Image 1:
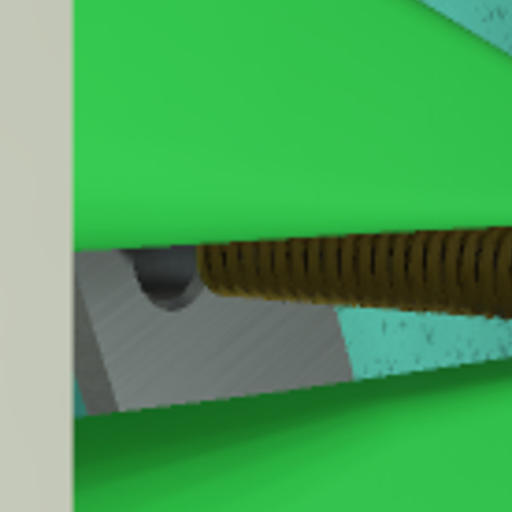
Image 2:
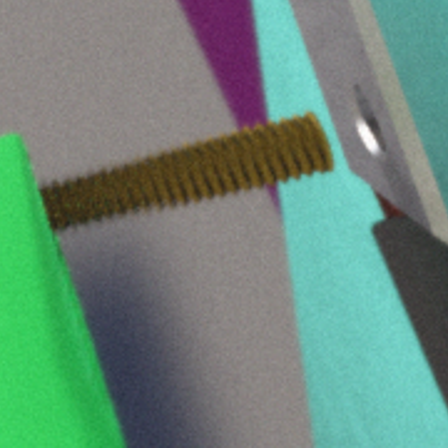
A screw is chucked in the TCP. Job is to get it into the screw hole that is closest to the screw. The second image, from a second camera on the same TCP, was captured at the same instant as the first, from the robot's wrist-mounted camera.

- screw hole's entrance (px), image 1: (174, 247)
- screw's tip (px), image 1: (223, 249)
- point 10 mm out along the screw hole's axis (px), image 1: (273, 249)
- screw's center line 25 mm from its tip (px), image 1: (486, 268)
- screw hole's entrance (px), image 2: (365, 119)
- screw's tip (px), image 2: (322, 140)
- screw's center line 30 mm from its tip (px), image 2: (88, 199)
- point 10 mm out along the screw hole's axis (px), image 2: (286, 142)
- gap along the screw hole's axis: 6.1 mm
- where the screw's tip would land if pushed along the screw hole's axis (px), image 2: (370, 126)
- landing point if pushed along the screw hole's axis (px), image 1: (162, 248)
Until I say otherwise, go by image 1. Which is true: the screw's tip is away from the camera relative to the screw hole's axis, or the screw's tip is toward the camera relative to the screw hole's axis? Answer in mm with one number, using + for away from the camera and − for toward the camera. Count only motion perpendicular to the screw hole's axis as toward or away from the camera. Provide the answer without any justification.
-1.5
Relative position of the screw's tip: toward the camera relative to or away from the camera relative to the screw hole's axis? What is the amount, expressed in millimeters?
toward, 1.5 mm
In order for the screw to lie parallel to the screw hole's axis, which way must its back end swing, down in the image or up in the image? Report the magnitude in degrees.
up, 3°
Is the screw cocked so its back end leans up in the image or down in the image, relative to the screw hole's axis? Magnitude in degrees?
down, 3°
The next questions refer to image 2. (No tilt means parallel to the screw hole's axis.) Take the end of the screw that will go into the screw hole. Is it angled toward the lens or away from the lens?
Away from the lens
